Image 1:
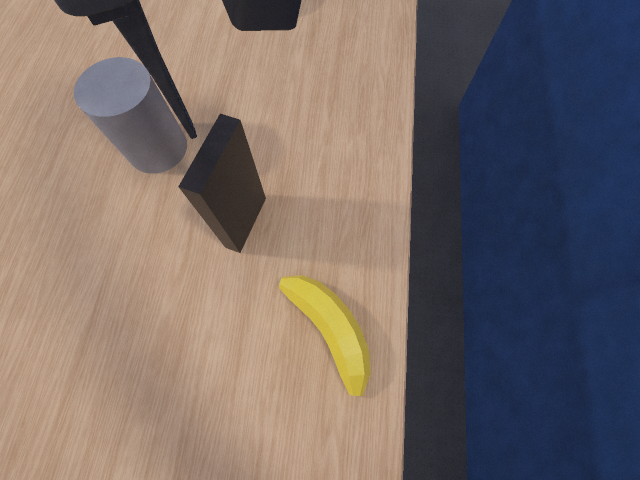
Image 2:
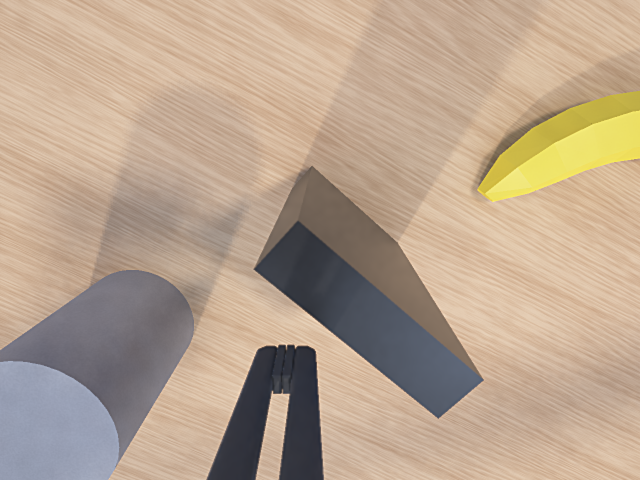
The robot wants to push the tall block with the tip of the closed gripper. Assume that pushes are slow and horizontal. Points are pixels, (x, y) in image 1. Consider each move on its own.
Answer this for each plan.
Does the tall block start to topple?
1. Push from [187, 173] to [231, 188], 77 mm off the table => Yes
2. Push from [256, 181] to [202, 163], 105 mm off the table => Yes
